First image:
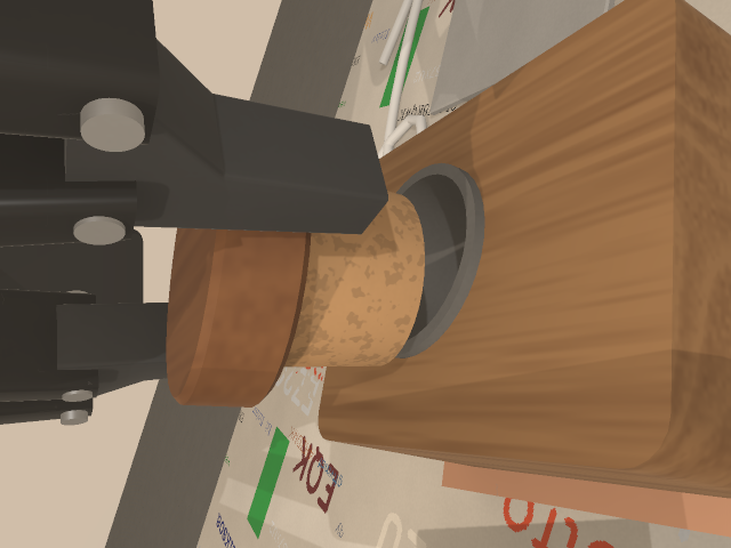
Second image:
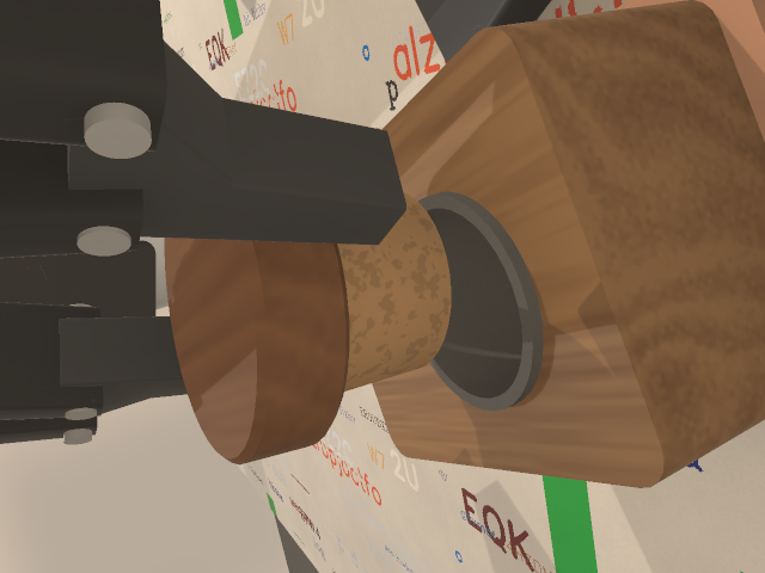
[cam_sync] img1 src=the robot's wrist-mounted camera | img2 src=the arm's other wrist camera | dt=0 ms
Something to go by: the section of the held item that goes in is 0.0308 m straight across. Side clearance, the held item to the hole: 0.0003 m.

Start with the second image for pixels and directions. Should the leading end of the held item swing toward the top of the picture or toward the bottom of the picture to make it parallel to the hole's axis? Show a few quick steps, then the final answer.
Leading end at (397, 280)
30 mm back along its center line: (211, 306)
If it were straight, that would be at (215, 339)
The difference has a component of 31.3 px toward the top of the picture
At about 7.2 px/mm, that's 31.3 / 7.2 = 4.3 mm
Its rear end leans asin(4.3 / 30) = 8° that way, so its leading end points toward the bottom of the picture
=> Up

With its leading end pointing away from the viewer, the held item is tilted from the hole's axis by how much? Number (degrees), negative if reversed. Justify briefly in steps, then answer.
If it were straight, the held item would be seen about 63° from end-on
It's seen about 58° from end-on
Its rear end leans 63 - 58 = 5° toward the viewer, so its leading end points away from the viewer
=> 5

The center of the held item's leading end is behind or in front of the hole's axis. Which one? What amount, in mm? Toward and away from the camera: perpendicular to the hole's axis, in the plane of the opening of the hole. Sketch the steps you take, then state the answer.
The second image: leading end at (397, 280), hole at (456, 304)
The first image: leading end at (382, 279), hole at (409, 257)
Let g be the gap along the axis, d the offset away from the second image's camera, and s the offset downward in the second image
s ≈ -6.6 mm
In the second image it looks 7.5 mm out along the axis: 0.86 g + 0.51 d + 0.02 s = 7.5
In the first image it looks 3.2 mm out along the axis: 0.87 g - 0.46 d + 0.18 s = 3.2
Solving: g = 6.8 mm, d = 3.4 mm
=> Behind, 3.4 mm

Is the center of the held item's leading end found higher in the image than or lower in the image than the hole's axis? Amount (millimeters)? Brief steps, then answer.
Leading end at (397, 280), hole at (456, 304)
Gap along the axis ≈ 6.9 mm
Pushed straight in, it lands at (432, 269)
Its miss has a component of 40.7 px toward the top of the picture
Scale that way ≈ 6.18 px/mm
Offset = 40.7 / 6.18 = 6.6 mm
=> Higher, 6.6 mm
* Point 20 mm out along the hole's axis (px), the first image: (310, 222)
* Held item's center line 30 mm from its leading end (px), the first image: (198, 255)
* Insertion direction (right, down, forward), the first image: [0.85, 0.28, 0.44]
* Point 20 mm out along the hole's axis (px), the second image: (344, 344)
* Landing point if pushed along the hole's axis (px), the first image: (415, 290)

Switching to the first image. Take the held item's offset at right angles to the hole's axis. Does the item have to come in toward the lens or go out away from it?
out
